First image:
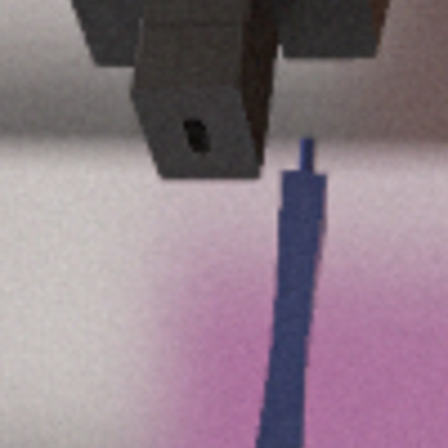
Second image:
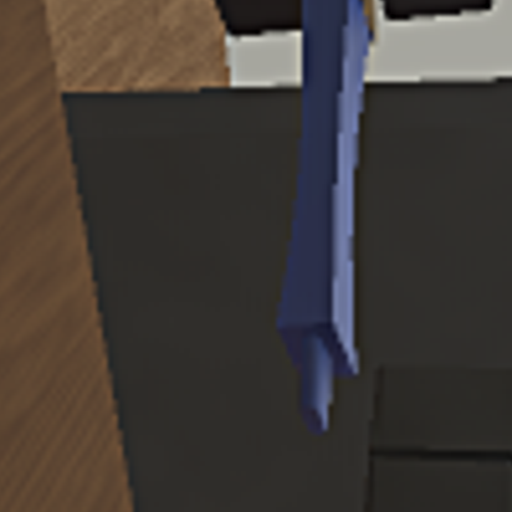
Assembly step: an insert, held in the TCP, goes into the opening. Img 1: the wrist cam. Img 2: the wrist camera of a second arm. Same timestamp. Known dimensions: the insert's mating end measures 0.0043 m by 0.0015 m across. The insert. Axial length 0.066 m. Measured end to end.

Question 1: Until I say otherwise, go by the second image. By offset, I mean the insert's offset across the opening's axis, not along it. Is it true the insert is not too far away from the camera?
No
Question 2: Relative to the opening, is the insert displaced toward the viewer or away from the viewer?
Away from the viewer
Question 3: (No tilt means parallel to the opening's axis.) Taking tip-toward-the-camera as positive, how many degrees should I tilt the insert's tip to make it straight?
5 degrees
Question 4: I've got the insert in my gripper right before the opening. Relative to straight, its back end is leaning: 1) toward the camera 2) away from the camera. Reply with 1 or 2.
1
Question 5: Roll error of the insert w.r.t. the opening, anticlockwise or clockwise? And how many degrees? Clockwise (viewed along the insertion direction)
Unclear from this view: probably between 20 deg clockwise and 11 deg anticlockwise. I'd look again from closer, or from another side.
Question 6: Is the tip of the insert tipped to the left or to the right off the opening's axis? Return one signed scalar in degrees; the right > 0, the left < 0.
+3
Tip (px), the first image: [308, 151]
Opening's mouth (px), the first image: [197, 136]
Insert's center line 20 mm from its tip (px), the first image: [292, 321]
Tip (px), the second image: [312, 420]
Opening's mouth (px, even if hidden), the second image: [452, 421]
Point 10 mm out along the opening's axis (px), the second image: [458, 314]
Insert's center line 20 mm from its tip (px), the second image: [325, 201]
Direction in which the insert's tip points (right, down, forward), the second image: [0.01, 0.89, -0.46]
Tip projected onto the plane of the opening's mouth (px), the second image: [311, 430]
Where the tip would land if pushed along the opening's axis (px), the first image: [309, 144]
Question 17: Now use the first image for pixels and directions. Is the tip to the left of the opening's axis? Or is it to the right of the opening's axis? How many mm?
10.3 mm right
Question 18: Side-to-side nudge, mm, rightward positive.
-10.3 mm
